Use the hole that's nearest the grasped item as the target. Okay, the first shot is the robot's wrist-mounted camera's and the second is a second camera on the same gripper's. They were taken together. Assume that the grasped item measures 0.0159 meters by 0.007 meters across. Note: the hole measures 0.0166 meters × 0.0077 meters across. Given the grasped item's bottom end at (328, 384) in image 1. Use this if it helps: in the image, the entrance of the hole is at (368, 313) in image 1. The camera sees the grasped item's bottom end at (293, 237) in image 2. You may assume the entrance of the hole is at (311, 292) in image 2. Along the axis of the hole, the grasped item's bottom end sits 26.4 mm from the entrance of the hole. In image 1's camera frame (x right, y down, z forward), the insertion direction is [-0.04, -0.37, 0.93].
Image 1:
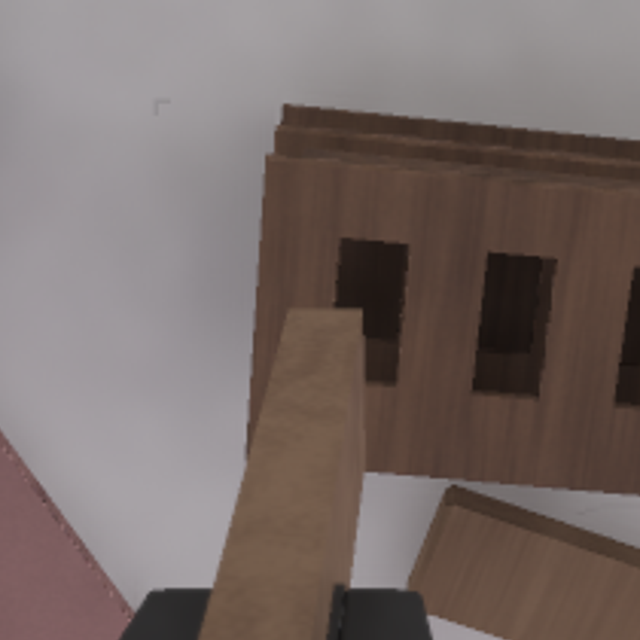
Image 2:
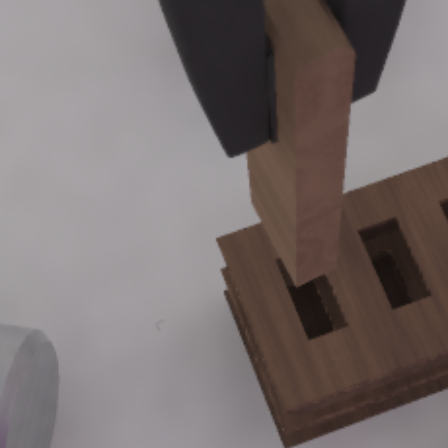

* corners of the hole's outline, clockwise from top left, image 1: (339, 237), (410, 244), (396, 387), (327, 381)
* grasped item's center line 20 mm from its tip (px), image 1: (312, 468)
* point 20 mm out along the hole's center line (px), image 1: (364, 373)
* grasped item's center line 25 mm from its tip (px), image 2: (292, 172)
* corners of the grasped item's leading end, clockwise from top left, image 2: (258, 207), (288, 193), (328, 267), (298, 282)
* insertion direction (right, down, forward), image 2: [0.01, 0.35, 0.94]
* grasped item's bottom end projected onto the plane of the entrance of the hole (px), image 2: (292, 295)
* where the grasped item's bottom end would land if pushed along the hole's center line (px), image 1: (338, 304)

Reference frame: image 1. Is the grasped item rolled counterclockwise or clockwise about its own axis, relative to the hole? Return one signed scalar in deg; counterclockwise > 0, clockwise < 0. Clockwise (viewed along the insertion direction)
6

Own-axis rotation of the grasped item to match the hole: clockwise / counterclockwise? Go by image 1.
clockwise

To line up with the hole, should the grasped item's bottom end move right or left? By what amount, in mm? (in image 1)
3 mm right

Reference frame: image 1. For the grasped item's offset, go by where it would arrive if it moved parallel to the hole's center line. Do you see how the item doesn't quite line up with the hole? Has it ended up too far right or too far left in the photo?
It's ended up too far left.

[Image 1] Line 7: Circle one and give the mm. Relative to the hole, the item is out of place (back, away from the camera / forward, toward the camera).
Forward, toward the camera, 1 mm

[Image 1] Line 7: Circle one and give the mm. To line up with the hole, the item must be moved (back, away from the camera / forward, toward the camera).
Back, away from the camera, 1 mm

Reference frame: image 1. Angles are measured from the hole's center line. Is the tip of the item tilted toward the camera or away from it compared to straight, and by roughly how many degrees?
Toward the camera, 2°

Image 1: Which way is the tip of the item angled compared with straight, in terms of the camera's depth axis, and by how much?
Toward the camera, 2°

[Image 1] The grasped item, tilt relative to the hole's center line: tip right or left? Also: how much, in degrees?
1° right

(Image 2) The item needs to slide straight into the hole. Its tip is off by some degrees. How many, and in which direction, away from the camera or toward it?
2 degrees, away from the camera.
